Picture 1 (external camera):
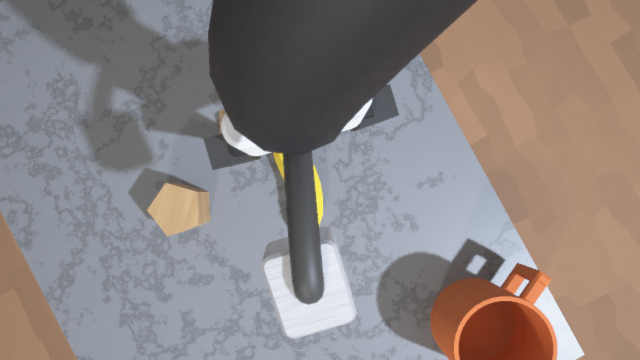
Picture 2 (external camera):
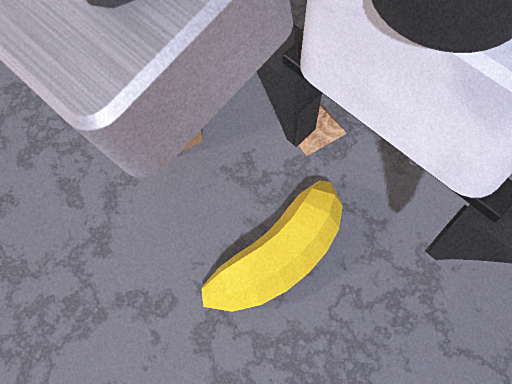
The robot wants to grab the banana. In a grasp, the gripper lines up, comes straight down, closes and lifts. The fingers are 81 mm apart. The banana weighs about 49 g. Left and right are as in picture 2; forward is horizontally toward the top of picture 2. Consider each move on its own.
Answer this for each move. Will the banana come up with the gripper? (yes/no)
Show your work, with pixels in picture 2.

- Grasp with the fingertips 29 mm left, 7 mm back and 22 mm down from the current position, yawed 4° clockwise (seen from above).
Open fingertips: (254, 167) and (361, 272)
Their height above the table: 33 mm
Way in: clear.
Between the pads: nothing. They close 5 mm short of it.
Answer: no

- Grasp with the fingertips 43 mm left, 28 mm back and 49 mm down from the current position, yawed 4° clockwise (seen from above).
Open fingertips: (231, 220) and (331, 325)
Their height above the table: 6 mm
Way in: clear.
The fingers overlap it by 22 mm from their tips.
Width at the pads: 32 mm
Once gripped, the pads press on it head-on.
Weight: about 49 g
Center of mass: (282, 248), 11 mm horizontally from the middle of where it's gripped
The pads can hold that.
Answer: yes

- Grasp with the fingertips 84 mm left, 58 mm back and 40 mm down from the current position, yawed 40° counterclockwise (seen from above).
Open fingertips: (122, 316) and (277, 328)
Their height above the table: 15 mm
Way in: clear.
Between the pads: nothing. They close 3 mm to the side of it.
Answer: no

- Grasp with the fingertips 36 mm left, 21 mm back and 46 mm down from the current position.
Open fingertips: (238, 211) and (346, 307)
Their height above the table: 9 mm
Way in: clear.
The fingers overlap it by 19 mm from their tips.
Width at the pads: 32 mm
Once gripped, the pads press on it head-on.
Weight: about 49 g
Center of mass: (282, 248), 3 mm horizontally from the middle of where it's gripped
The pads can hold that.
Answer: yes

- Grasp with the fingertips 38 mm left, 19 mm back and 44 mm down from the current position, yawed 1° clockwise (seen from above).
Open fingertips: (236, 206) and (342, 304)
Their height above the table: 11 mm
Way in: clear.
The fingers overlap it by 18 mm from their tips.
Width at the pads: 32 mm
Once gripped, the pads press on it head-on.
Weight: about 49 g
Center of mass: (282, 248), 4 mm horizontally from the middle of where it's gripped
The pads can hold that.
Answer: yes

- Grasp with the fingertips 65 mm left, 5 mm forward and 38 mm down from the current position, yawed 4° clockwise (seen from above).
Open fingertips: (193, 161) and (288, 259)
Their height above the table: 17 mm
Way in: a finger hits the banana at (294, 249).
Answer: no
